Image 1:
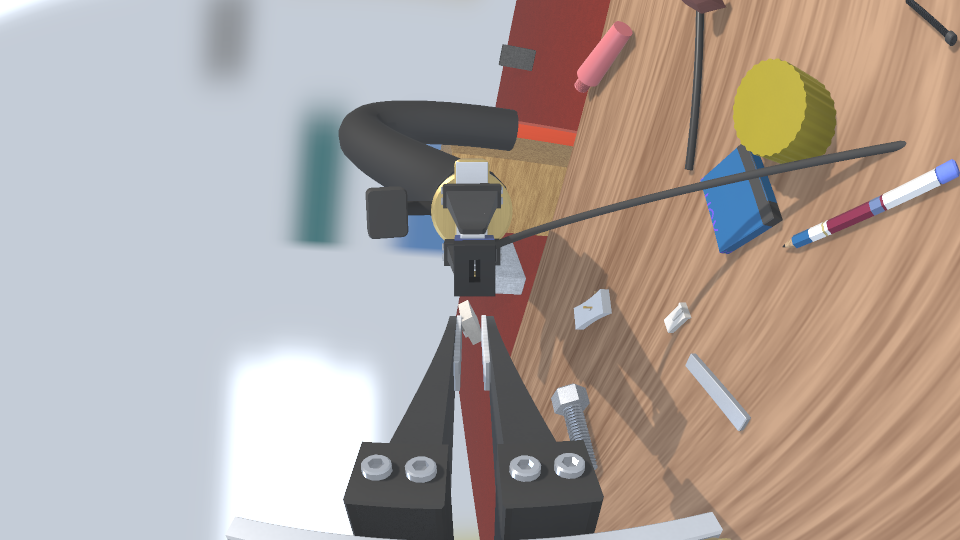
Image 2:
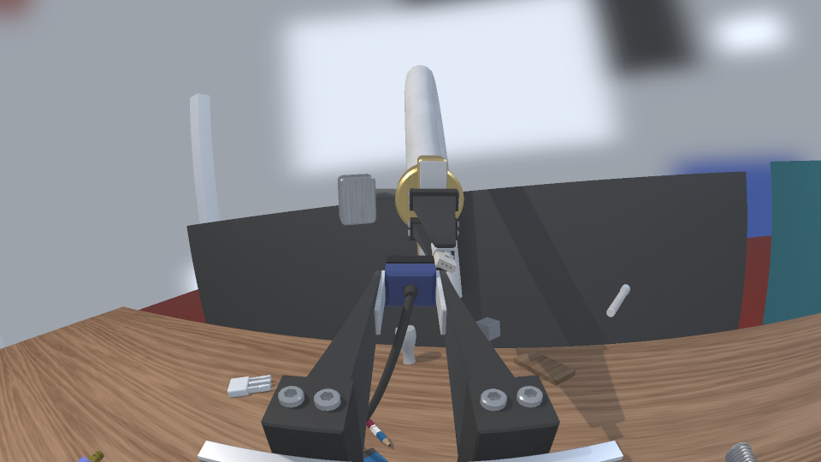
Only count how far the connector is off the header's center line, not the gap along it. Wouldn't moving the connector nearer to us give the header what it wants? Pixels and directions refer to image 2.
No
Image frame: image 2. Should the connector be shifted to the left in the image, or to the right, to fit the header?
It should be shifted to the left.
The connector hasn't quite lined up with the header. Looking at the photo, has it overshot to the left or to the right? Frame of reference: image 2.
It has overshot to the right.
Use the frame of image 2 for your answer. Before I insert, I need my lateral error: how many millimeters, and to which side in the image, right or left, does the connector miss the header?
19.6 mm, right
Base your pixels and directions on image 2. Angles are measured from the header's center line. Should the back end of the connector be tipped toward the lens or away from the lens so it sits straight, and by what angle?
Toward the lens, 5.5°
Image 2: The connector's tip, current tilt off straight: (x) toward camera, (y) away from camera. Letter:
x
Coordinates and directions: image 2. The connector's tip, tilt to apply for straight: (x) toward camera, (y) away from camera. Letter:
y
